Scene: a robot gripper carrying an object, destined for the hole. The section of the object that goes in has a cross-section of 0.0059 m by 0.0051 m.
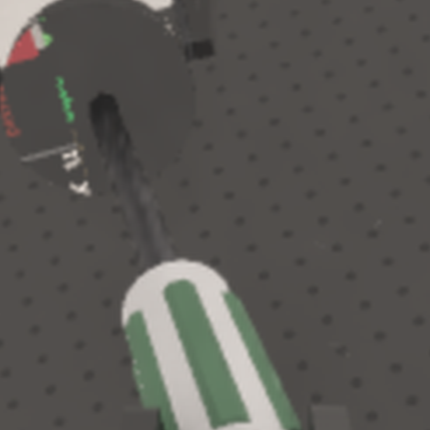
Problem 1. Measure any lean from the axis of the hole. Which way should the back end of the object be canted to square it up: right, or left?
It should be canted left.
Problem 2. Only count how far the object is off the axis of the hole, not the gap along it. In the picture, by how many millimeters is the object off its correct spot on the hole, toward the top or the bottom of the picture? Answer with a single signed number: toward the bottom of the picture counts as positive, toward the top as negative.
-1.6 mm
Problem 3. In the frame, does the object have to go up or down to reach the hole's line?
It has to go down in the frame.
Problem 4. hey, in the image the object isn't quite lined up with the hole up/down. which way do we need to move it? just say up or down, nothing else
down
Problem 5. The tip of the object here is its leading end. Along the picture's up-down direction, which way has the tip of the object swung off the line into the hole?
Upward
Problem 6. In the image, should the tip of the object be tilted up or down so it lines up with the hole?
down
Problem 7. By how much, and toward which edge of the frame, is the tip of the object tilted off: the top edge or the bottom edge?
4° toward the top edge
